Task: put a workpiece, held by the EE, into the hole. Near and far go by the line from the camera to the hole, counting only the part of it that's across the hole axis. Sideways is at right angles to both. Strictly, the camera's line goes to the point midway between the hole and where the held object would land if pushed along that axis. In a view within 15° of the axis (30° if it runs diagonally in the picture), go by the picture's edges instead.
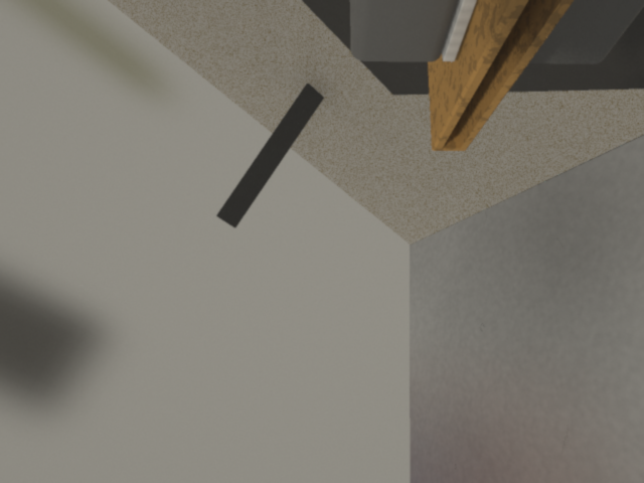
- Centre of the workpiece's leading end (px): (536, 189)
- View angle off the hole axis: 62°
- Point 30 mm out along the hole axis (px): (515, 303)
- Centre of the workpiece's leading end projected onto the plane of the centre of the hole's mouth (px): (526, 74)
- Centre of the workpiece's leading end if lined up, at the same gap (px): (507, 189)
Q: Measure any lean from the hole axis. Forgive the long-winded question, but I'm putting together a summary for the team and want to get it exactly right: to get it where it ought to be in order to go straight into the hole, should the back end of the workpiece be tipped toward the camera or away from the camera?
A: Away
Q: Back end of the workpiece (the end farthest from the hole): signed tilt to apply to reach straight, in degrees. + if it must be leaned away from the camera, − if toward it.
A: 9°
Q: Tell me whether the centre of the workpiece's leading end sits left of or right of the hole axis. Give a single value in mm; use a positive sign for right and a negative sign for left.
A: 3
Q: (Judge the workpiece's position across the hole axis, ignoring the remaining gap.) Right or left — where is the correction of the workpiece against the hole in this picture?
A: Left
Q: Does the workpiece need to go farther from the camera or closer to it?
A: Closer to the camera, by 2 mm.
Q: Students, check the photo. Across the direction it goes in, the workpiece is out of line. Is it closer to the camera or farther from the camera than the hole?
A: Farther
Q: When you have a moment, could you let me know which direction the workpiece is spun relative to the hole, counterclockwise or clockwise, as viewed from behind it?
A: Clockwise
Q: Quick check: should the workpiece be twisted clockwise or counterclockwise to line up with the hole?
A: counterclockwise
